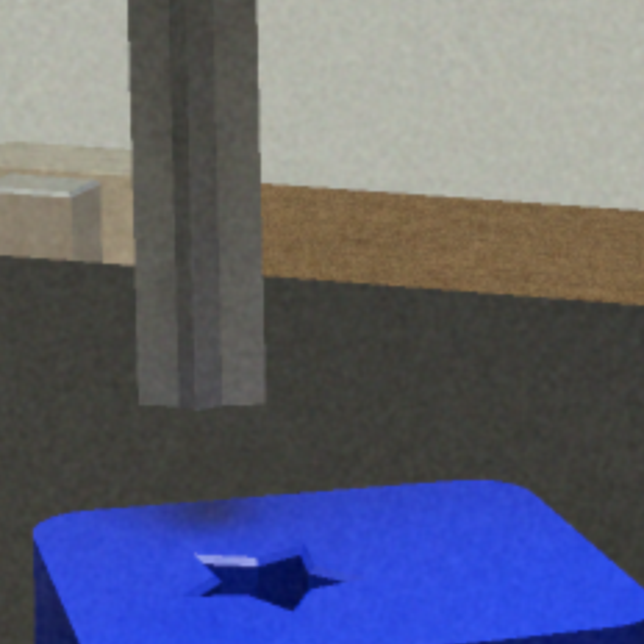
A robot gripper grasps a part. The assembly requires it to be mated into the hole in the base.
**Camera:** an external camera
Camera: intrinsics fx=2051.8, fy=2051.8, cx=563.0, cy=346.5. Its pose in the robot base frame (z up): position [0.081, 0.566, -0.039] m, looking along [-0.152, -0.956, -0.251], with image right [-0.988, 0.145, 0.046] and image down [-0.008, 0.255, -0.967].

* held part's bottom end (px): (205, 402)
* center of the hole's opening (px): (269, 576)
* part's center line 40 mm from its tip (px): (196, 46)
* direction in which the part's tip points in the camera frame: [0.01, 0.99, 0.11]
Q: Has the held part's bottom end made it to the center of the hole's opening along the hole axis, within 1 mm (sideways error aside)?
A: no
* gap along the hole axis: 15.4 mm
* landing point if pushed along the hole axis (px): (204, 530)
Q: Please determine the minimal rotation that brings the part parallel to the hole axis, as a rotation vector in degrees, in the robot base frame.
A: [-9, -2, 0]
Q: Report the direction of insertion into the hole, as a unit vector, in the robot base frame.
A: [0.00, 0.00, -1.00]
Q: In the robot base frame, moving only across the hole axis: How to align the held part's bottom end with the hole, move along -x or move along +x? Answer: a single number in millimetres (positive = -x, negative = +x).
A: 7.2
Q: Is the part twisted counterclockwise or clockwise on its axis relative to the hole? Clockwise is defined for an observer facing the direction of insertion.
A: clockwise
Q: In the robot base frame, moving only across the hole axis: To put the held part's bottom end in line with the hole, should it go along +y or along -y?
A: +y
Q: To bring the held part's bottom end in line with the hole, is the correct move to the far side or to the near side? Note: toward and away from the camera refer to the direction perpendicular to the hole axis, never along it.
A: near side
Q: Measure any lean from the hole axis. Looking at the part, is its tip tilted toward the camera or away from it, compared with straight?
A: toward
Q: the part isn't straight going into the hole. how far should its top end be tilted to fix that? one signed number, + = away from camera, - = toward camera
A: -8.9°
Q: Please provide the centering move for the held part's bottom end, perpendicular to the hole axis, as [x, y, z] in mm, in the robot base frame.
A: [-7.2, 14.9, 0.0]
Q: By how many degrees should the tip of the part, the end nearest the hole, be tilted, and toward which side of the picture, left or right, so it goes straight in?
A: 1.7° to the left
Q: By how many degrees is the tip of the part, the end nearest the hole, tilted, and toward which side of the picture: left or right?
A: 1.7° to the right
